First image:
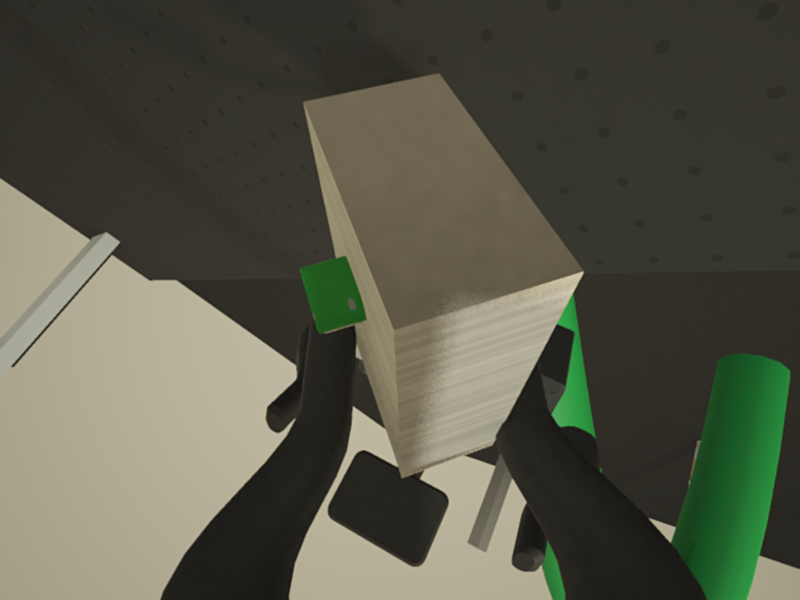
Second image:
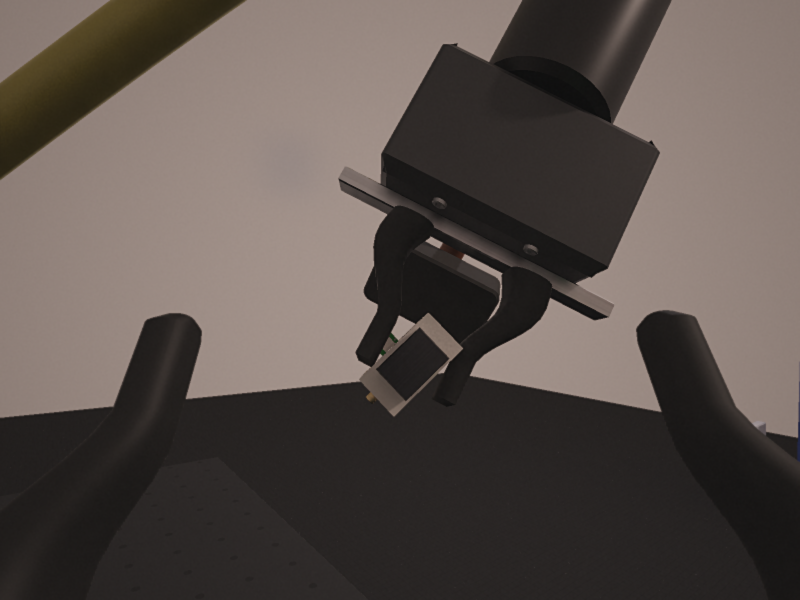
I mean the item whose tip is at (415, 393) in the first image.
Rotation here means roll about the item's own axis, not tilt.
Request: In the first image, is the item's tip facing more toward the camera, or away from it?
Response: away

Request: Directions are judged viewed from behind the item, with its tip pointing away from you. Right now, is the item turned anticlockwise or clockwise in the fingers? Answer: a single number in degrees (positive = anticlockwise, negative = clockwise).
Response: 19

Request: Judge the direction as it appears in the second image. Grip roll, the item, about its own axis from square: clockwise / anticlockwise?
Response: clockwise
